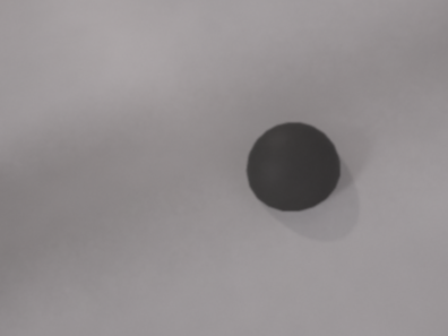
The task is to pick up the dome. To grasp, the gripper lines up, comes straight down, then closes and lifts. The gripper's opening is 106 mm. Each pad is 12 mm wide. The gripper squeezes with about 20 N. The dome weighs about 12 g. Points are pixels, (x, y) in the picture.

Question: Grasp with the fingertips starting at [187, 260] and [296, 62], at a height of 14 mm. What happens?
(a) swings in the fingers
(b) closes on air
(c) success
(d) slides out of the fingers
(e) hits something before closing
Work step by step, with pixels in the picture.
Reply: Way in: clear.
The fingers overlap it by 3 mm from their tips.
They meet a corner or a slope.
That's too steep for friction to hold.
Answer: d
